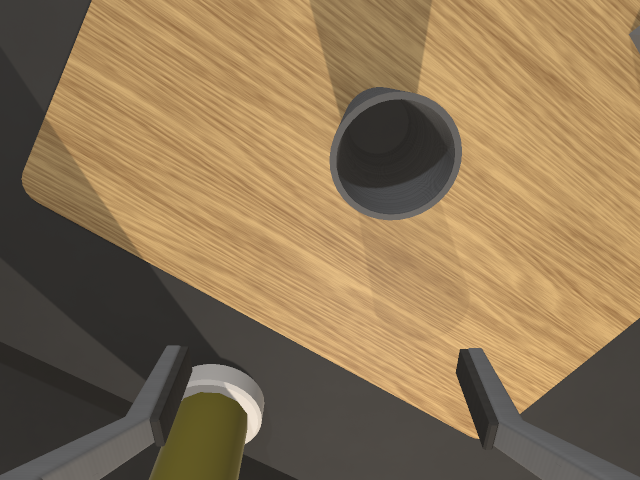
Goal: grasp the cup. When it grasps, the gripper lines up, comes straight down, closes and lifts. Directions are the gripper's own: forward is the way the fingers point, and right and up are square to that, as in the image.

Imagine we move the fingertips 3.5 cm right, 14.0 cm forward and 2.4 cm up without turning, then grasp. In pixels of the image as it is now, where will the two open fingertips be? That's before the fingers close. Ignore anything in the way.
(319, 146) and (460, 147)

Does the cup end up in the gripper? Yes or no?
Yes

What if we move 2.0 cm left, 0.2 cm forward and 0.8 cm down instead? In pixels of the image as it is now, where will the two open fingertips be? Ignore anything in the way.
(127, 376) and (382, 378)

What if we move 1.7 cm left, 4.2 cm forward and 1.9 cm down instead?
(181, 322) and (377, 323)

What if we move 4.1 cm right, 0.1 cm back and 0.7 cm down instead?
(332, 380) and (596, 382)

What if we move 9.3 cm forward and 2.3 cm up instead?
(240, 176) and (409, 177)

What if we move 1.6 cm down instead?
(197, 398) and (449, 401)

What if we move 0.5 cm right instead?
(207, 358) and (473, 360)

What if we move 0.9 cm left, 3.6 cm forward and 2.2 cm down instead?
(201, 337) and (400, 339)

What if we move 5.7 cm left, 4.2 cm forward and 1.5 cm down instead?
(77, 311) and (274, 313)
